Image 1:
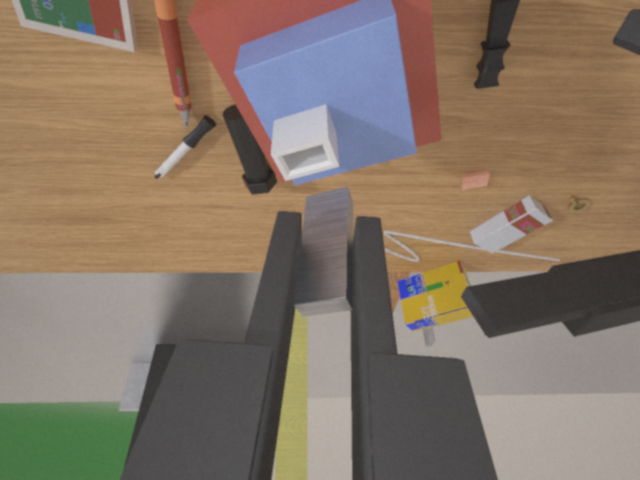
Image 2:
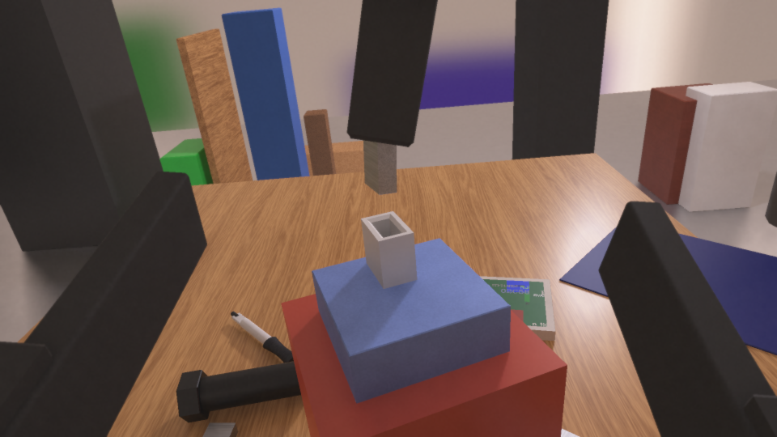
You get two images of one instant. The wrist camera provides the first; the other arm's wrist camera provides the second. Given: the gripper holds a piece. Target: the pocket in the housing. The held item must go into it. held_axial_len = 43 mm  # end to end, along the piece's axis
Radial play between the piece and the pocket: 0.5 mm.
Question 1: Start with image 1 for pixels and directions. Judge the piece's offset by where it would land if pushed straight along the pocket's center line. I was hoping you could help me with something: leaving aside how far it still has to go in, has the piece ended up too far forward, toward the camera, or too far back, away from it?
back

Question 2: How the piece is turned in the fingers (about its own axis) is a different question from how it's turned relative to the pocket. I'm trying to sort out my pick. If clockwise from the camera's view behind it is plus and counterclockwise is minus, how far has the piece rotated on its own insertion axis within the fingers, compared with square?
-22°

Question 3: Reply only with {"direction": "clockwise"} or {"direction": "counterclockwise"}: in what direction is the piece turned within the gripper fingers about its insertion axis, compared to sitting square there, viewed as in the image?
{"direction": "counterclockwise"}

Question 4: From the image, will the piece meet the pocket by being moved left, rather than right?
Yes

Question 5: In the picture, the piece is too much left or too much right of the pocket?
Too much right

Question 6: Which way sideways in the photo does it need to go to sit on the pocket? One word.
left

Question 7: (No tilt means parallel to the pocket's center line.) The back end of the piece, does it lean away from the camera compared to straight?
No

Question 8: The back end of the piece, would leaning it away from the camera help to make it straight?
Yes

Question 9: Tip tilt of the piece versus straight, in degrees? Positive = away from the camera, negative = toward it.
+4°

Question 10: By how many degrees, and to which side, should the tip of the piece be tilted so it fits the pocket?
5° to the left
